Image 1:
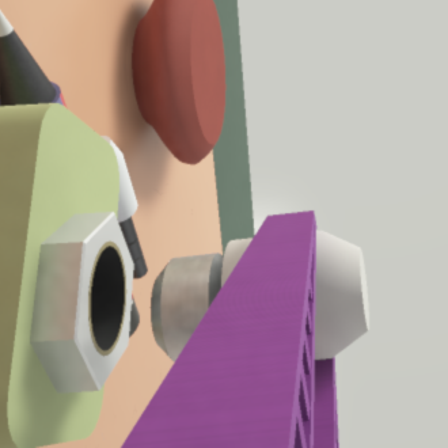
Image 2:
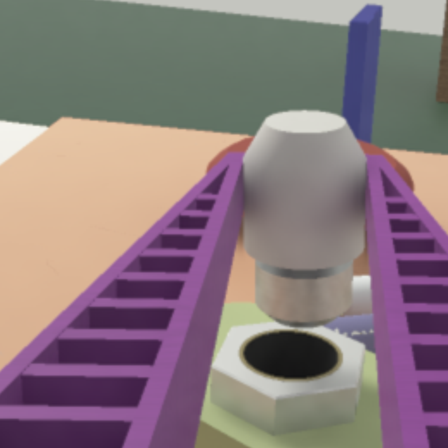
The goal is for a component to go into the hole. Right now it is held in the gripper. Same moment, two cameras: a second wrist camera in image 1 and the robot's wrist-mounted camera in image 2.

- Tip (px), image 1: [161, 310]
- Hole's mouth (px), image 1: [108, 297]
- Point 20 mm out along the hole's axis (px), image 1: [213, 291]
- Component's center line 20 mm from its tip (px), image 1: [267, 299]
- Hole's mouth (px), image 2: [291, 354]
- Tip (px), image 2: [303, 312]
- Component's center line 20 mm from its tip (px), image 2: [304, 214]
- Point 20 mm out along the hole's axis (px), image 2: [297, 260]
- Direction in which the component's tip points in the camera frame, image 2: [-0.02, 0.96, 0.27]
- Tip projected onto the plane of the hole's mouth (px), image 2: [299, 361]
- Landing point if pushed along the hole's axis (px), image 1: [105, 313]
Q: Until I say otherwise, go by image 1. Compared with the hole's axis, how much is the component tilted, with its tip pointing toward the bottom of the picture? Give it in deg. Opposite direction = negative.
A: +3
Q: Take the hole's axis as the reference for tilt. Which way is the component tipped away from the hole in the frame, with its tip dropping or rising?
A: dropping
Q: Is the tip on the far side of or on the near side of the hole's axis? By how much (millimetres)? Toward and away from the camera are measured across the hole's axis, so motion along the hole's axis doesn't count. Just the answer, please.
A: Near side, 1.3 mm
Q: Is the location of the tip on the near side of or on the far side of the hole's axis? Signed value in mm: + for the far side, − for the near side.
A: -1.3
